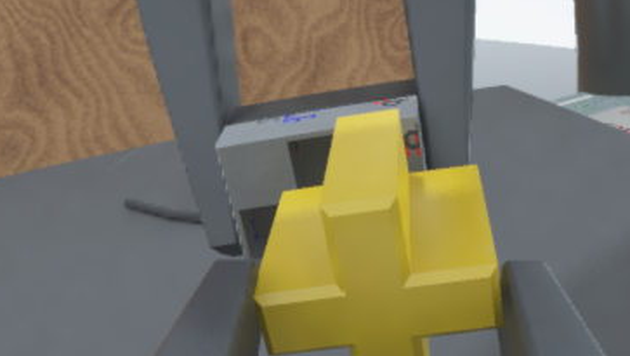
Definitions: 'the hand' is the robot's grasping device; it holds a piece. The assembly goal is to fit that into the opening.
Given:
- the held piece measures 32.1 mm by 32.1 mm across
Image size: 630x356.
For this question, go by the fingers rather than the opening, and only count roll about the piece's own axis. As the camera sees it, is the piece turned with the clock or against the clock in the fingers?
against

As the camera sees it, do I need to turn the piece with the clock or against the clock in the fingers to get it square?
with

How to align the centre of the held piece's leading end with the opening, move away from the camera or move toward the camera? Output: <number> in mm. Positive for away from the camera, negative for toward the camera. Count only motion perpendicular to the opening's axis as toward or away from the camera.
7.9

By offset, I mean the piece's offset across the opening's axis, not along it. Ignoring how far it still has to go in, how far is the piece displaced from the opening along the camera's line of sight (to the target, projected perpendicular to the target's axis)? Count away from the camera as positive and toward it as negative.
-7.9 mm

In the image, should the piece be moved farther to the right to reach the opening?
No
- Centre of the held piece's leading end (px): x=383, y=201
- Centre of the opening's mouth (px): x=333, y=222
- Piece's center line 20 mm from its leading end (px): x=381, y=256
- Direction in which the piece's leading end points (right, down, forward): [0.04, -0.54, 0.84]
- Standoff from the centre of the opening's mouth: 6.7 mm
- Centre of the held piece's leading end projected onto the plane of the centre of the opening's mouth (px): x=384, y=186
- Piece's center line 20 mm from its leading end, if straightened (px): x=381, y=256
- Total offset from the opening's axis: 11.4 mm
